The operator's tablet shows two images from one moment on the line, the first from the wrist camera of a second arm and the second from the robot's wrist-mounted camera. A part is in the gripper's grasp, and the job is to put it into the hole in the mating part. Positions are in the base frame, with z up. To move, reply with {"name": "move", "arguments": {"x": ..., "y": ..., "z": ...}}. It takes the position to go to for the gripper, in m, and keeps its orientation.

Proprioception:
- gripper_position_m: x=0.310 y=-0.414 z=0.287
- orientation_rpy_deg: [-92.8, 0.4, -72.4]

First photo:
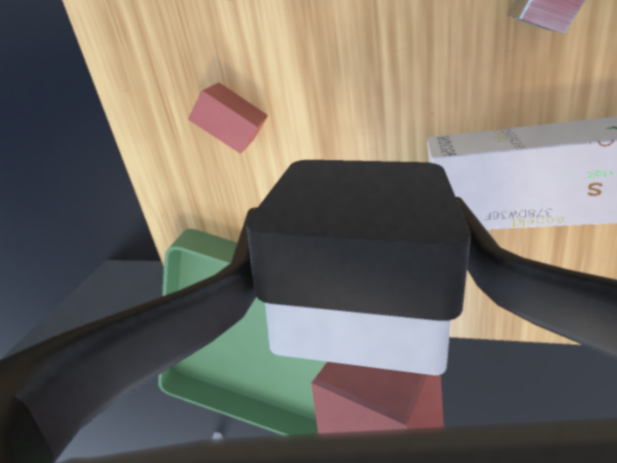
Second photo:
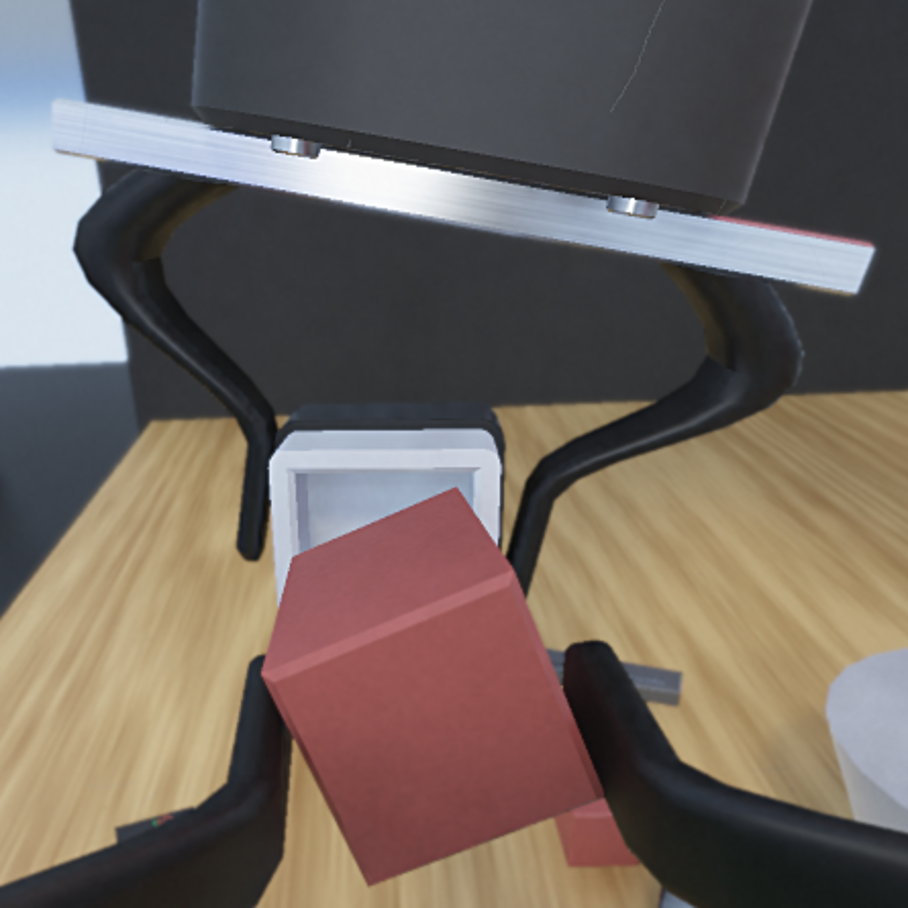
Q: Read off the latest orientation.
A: [-92.8, 0.4, -72.4]
